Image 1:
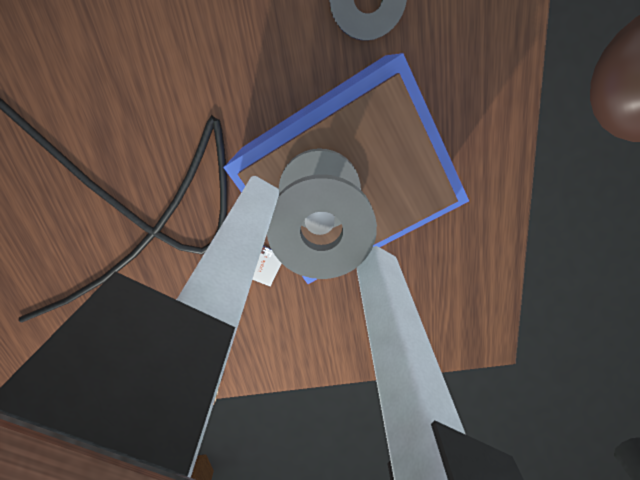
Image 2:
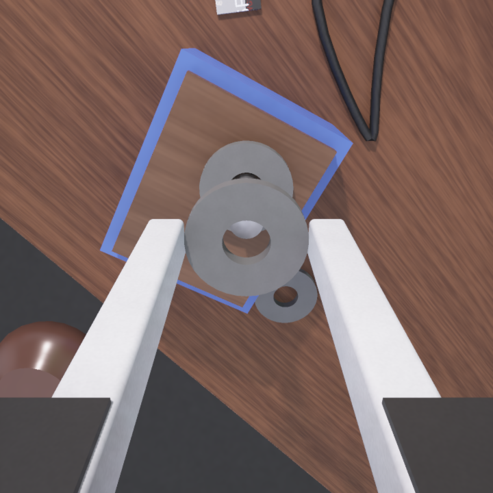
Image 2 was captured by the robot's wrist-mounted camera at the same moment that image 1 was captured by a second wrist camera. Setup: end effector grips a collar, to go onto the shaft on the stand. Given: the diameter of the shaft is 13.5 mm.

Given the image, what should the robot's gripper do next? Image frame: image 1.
It's lined up and straight, so push it straight on.
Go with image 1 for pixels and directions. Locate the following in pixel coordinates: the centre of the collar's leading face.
[321, 226]
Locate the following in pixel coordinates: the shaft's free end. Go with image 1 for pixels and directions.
[319, 221]
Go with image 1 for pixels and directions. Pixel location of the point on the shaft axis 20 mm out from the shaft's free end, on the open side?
[319, 240]
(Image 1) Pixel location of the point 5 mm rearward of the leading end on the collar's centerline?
[321, 230]
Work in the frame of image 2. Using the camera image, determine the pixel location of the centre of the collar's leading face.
[246, 236]
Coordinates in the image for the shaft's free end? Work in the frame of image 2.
[246, 223]
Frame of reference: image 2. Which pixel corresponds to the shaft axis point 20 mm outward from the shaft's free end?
[246, 245]
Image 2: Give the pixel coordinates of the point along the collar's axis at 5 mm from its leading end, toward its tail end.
[246, 242]
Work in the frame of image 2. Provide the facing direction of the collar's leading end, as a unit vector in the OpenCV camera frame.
[0.00, -0.43, 0.90]
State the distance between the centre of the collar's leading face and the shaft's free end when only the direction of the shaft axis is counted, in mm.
8.9 mm
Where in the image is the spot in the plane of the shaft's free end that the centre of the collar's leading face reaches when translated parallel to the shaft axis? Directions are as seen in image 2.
[246, 227]
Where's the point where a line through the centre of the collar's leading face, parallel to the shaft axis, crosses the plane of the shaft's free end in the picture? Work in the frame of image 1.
[321, 218]
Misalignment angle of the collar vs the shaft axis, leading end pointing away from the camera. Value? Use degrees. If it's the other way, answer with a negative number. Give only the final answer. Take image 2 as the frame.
0
